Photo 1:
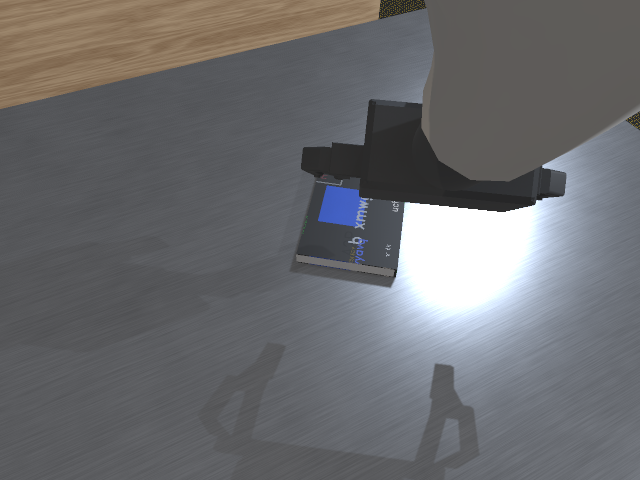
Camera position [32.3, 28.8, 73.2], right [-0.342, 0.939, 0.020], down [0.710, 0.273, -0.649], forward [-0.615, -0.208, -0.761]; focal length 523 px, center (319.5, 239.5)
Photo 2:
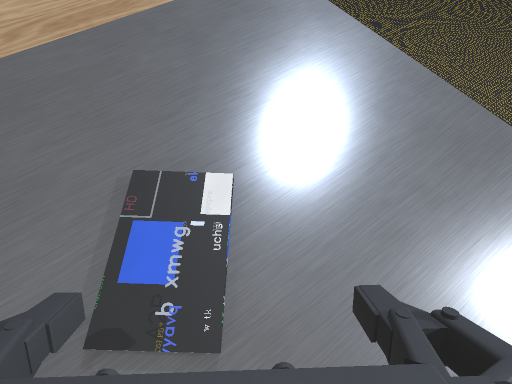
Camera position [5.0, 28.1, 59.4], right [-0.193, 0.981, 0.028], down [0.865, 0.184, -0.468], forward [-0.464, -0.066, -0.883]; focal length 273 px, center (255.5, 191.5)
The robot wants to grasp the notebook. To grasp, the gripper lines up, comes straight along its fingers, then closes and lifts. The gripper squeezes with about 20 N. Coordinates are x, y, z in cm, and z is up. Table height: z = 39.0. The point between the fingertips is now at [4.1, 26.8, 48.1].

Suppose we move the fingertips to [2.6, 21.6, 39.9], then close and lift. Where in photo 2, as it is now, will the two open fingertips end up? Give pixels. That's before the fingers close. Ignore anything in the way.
[86, 277] and [238, 274]

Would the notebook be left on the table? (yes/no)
no
